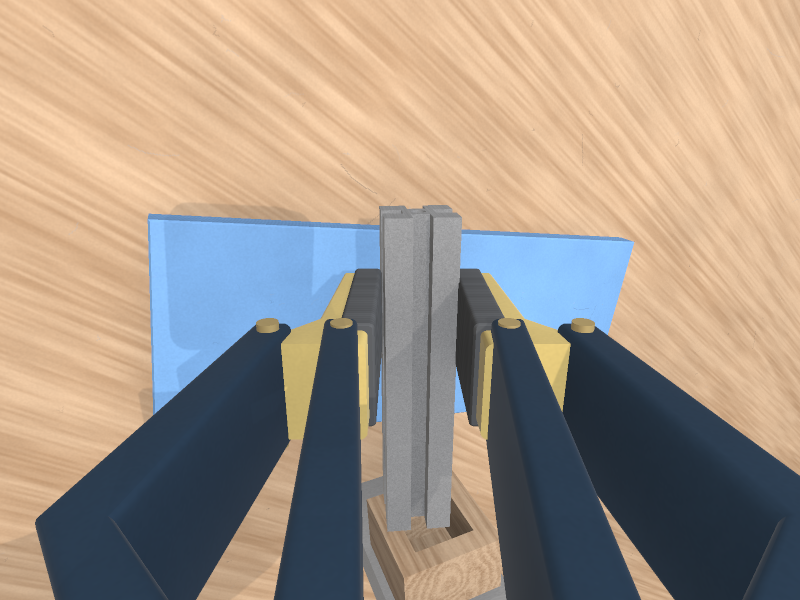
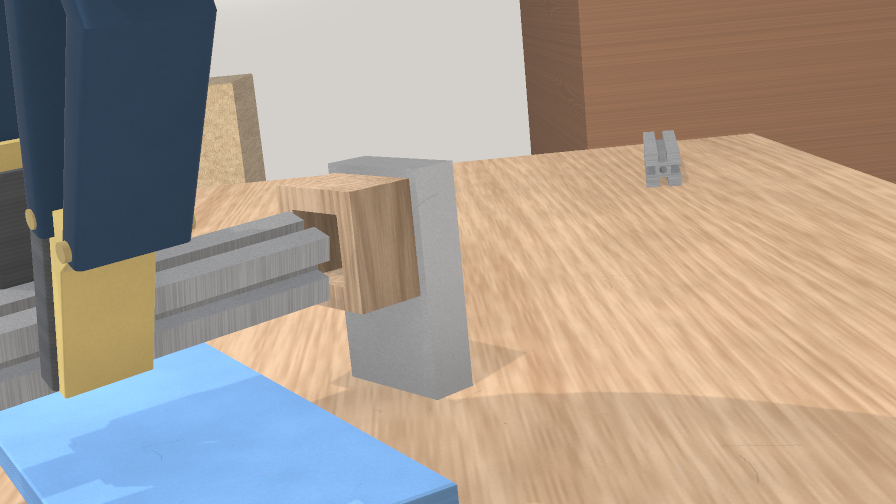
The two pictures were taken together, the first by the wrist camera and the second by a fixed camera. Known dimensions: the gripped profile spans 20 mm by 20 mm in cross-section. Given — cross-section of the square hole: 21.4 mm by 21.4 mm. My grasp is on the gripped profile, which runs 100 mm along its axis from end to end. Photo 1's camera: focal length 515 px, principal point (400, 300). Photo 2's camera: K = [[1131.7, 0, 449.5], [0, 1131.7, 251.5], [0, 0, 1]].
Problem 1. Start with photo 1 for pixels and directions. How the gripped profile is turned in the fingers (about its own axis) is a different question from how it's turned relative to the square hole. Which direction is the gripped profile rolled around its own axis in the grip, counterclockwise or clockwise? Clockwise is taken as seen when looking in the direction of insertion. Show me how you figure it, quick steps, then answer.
Across its tip, its midline runs from (385, 509) to (443, 504)
Square in the fingers, that would run from (385, 507) to (444, 507)
So it's rolled about 6° counterclockwise
Answer: counterclockwise
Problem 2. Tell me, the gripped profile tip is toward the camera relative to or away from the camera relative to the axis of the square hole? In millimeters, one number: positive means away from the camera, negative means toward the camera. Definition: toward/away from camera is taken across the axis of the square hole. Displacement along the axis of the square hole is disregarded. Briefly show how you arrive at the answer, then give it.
Photo 1: tip at (414, 507), square hole at (431, 518)
Photo 2: tip at (309, 255), square hole at (318, 248)
Let g be the gap along the axis, d the offset away from photo 1's camera, and s the offset to the right in photo 1
s ≈ -5.5 mm
In photo 1 it looks 3.4 mm out along the axis: 0.69 g + 0.72 d + 0.01 s = 3.4
In photo 2 it looks 1.3 mm across the axis (down is positive): 0.8 d - 0.61 s = 1.3
Solving: g = 7.7 mm, d = -2.6 mm
Answer: -2.6
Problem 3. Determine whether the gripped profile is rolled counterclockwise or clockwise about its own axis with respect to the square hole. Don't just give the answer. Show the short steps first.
Across its tip, its midline runs from (385, 509) to (443, 504)
Matched to the square hole, that would run from (387, 515) to (441, 499)
So it's rolled about 16° clockwise
Answer: clockwise
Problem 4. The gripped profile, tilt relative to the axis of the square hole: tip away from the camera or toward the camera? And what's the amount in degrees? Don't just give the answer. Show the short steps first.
Tip at (414, 507)
50 mm back along its center line: (416, 374)
If it were straight, that would be at (409, 380)
The difference has a component of 6.1 px away from the camera
At about 1.77 px/mm, that's 6.1 / 1.77 = 3.4 mm
Its tail end leans asin(3.4 / 50) = 4° that way, so its tip points toward the camera
Answer: toward, 4°
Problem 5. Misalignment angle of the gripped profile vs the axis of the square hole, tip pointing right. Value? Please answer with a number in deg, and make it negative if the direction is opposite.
-2
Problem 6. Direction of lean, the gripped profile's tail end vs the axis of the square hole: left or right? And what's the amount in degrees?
right, 2°
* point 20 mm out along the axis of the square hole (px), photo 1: (429, 472)
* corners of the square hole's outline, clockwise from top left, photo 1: (391, 506), (444, 488), (473, 530), (415, 552)
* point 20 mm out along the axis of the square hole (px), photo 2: (261, 263)
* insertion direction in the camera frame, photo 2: [0.72, -0.21, 0.66]
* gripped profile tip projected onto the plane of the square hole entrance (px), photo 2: (330, 249)
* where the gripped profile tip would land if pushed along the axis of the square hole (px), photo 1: (415, 524)
